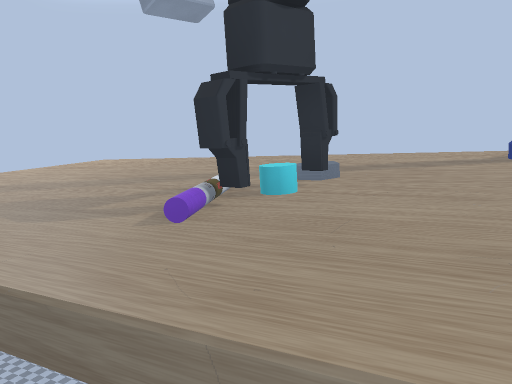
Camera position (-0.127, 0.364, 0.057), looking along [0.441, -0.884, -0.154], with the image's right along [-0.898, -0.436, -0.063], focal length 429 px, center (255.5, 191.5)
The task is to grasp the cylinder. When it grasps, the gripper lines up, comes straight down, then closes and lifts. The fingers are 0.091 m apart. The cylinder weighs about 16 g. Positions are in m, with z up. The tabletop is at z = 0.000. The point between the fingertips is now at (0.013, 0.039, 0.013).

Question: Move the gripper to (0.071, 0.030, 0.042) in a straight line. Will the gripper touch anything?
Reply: No.
